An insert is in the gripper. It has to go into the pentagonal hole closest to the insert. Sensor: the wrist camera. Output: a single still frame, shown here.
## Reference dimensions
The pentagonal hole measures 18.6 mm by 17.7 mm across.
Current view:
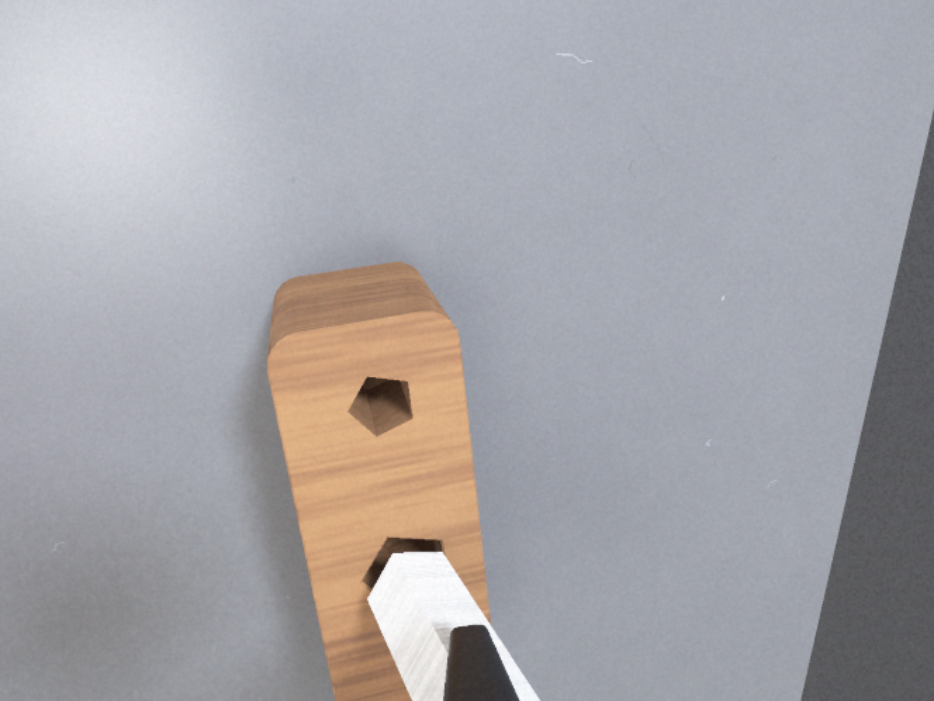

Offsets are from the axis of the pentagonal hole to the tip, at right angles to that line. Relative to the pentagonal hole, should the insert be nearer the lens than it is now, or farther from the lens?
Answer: Nearer
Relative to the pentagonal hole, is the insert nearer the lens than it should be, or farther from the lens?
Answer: Farther
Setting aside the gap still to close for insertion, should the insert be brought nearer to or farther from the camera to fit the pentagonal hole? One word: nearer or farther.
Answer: nearer
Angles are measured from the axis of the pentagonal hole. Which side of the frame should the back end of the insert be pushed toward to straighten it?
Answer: Left
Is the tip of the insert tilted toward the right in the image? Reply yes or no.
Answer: no
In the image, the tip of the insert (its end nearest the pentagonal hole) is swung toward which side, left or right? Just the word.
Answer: left
